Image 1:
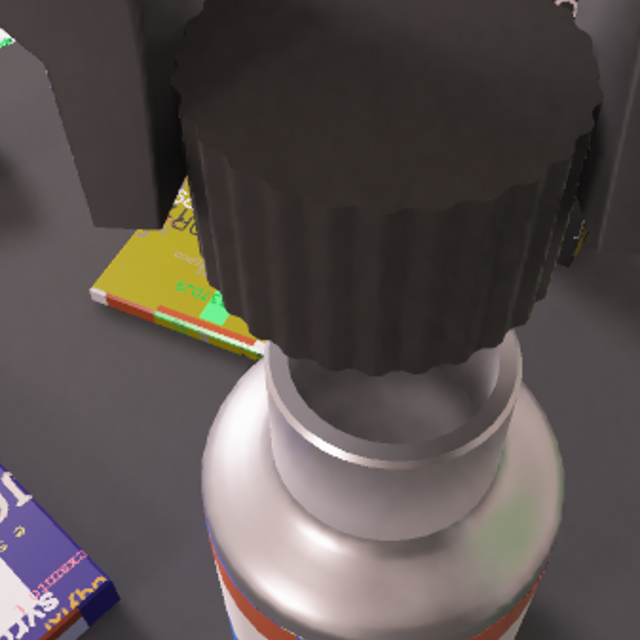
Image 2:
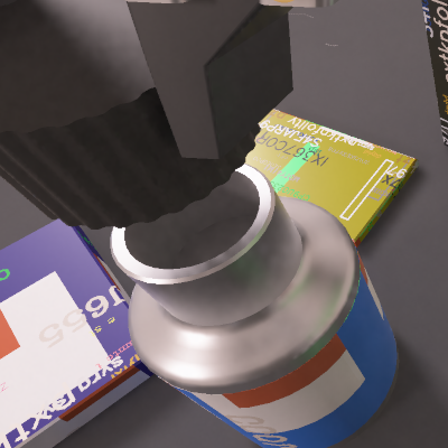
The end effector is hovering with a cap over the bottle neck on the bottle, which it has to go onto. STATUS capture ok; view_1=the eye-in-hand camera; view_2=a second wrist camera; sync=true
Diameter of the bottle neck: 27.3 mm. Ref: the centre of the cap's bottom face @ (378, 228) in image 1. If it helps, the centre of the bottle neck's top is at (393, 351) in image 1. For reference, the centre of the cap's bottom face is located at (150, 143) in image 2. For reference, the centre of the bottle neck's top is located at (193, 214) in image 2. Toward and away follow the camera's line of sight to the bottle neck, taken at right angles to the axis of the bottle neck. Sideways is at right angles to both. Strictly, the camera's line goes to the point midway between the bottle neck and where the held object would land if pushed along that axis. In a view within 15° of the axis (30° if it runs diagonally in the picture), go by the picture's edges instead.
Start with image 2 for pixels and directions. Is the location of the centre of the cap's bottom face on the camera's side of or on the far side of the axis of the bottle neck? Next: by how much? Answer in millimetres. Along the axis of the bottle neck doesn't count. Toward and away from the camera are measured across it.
far side, 4.4 mm
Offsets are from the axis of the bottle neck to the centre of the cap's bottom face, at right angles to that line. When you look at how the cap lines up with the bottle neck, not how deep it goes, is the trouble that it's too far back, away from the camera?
Yes
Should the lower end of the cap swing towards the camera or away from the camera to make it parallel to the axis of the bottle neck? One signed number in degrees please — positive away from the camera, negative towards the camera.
0
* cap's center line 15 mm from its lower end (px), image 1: (385, 103)
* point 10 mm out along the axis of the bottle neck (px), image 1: (398, 289)
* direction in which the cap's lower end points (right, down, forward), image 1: [-0.02, 0.62, 0.78]
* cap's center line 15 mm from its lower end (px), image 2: (93, 69)
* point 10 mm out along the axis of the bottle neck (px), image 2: (165, 178)
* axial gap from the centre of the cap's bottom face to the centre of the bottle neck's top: 14.1 mm
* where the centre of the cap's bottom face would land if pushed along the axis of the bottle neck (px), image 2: (191, 196)
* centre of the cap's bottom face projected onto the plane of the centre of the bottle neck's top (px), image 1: (373, 319)
